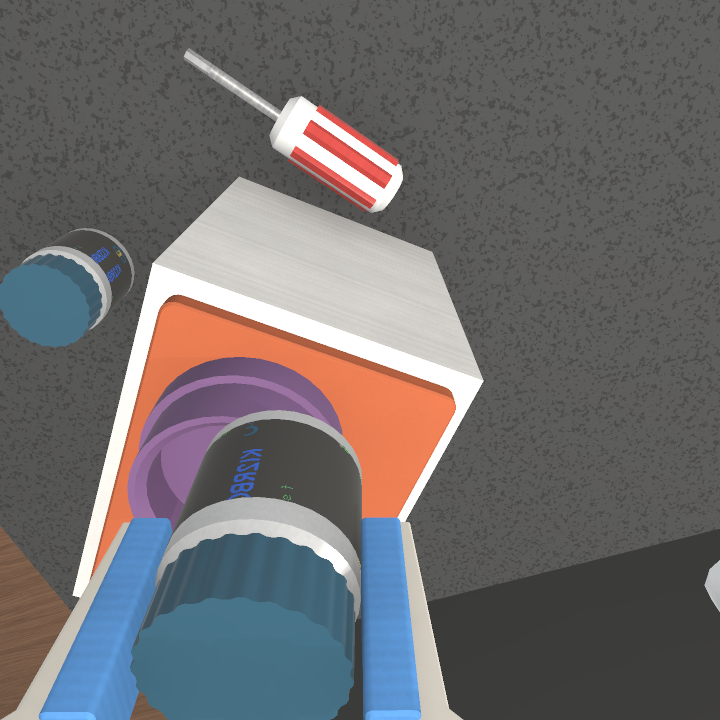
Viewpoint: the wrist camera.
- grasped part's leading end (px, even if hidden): (283, 472)
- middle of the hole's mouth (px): (230, 502)
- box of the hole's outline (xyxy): [144, 430, 316, 565]
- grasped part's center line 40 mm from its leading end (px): (251, 630)
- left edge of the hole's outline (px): (144, 485)
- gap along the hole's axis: 0.4 mm
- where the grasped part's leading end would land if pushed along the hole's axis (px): (283, 471)
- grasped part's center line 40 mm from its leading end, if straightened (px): (255, 631)
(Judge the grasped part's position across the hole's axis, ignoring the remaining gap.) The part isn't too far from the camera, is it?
No, it isn't.
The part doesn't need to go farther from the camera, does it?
Yes, it does.
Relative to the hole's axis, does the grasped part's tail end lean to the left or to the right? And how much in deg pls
left, 1°
